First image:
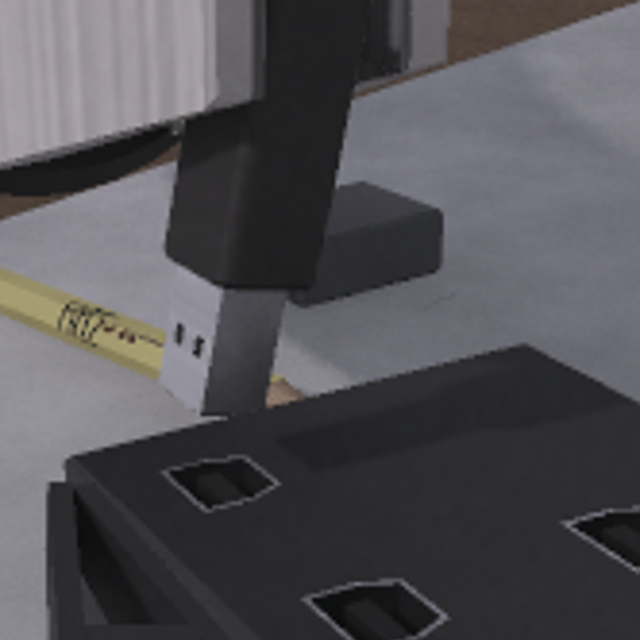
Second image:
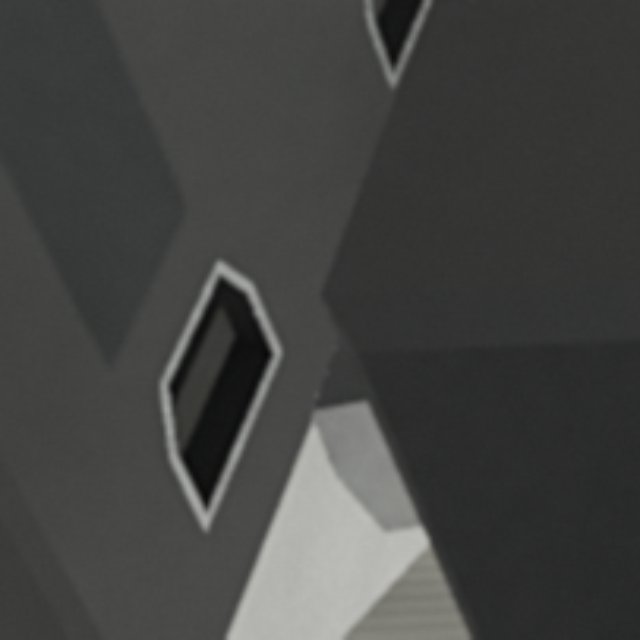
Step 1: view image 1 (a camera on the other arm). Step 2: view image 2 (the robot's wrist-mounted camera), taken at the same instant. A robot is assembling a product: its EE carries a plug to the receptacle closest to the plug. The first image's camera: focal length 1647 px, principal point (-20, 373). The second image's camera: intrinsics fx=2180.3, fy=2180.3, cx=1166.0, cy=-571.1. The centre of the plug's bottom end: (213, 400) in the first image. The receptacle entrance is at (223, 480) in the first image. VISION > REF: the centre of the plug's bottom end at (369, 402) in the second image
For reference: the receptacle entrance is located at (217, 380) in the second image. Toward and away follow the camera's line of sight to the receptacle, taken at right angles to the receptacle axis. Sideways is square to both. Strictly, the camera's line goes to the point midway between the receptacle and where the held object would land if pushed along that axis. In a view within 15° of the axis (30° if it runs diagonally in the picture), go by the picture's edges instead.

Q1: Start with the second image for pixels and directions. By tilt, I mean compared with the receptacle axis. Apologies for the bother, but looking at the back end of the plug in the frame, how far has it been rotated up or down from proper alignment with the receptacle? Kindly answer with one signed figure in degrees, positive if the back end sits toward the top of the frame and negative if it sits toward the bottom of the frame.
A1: +7°

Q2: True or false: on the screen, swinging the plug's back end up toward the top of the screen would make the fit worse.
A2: True

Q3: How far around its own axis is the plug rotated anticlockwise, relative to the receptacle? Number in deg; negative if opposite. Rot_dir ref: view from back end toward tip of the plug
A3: +1

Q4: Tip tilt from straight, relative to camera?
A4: 11° away from the camera.

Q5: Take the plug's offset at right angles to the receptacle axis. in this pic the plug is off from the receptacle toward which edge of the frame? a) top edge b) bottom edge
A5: b

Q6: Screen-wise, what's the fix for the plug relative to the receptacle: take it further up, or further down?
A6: Take it further up on the screen.

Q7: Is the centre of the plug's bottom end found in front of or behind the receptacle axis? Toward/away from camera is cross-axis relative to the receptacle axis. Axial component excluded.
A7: In front

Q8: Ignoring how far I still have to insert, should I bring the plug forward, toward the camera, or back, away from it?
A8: I should bring it back.

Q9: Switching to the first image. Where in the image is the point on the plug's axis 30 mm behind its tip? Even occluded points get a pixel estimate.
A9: (274, 67)

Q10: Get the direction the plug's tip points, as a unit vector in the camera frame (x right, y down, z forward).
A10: [-0.13, 0.94, 0.32]

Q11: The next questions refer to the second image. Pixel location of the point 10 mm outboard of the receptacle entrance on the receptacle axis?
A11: (432, 375)

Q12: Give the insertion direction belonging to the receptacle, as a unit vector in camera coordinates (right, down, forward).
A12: [-1.00, 0.05, 0.06]

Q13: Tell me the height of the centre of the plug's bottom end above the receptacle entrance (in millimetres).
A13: 8 mm

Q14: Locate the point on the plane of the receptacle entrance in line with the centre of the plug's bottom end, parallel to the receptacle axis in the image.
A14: (205, 407)

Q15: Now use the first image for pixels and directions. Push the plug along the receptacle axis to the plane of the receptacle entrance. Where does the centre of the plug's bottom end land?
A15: (216, 475)
